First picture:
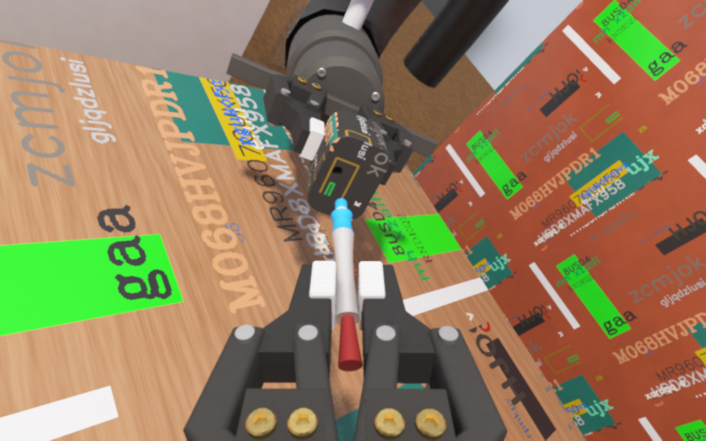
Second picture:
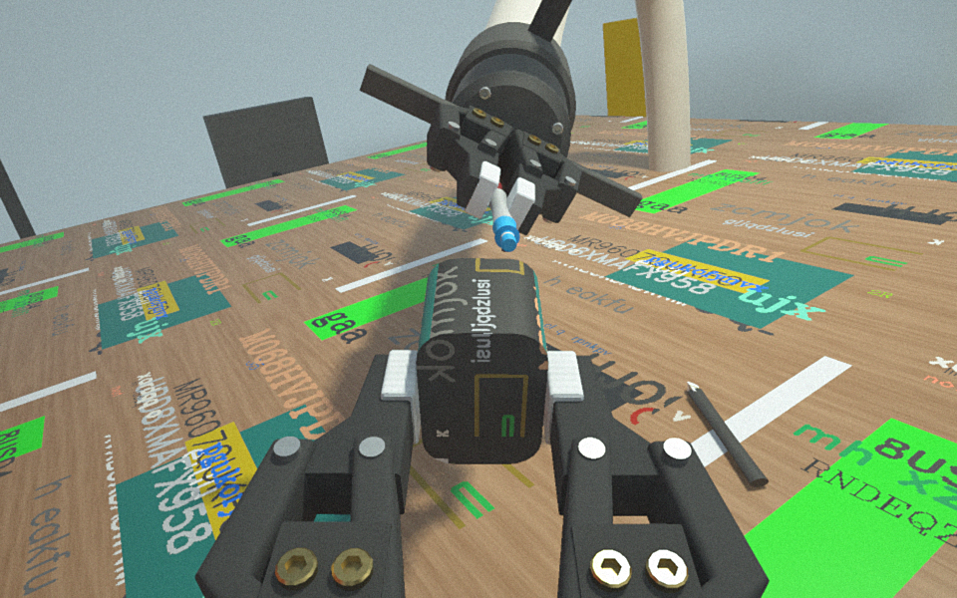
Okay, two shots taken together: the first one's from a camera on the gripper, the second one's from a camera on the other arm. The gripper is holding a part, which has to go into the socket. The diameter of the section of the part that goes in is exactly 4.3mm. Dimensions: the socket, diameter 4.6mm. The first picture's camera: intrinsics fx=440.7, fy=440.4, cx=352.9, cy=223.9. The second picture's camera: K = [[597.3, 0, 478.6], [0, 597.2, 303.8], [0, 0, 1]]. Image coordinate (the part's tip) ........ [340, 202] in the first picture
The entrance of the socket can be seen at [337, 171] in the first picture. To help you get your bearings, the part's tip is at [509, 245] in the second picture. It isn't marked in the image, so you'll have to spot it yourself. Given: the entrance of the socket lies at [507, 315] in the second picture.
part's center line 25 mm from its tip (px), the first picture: [343, 255]
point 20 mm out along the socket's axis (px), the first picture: [340, 195]
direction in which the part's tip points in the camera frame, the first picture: [-0.06, -0.71, 0.70]
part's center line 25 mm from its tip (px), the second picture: [502, 218]
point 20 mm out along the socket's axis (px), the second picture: [504, 272]
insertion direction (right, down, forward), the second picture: [-0.01, 0.58, -0.81]
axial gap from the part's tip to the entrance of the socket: 30 mm
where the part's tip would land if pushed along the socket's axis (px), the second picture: [513, 306]
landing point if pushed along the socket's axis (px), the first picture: [336, 164]

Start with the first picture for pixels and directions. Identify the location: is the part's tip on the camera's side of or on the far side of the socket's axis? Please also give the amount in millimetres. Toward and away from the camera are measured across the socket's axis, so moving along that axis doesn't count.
3 mm to the camera's side

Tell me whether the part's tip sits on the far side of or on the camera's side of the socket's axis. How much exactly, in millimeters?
3 mm to the camera's side

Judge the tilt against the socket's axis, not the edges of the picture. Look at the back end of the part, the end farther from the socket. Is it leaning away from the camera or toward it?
Away

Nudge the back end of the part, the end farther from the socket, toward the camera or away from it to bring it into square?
Toward the camera

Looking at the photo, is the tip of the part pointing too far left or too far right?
It's pointing too far right.

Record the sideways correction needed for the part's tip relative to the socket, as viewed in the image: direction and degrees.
Left, 2°

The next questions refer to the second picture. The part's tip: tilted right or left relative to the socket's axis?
right

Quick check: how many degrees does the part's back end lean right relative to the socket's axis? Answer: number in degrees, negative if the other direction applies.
-4
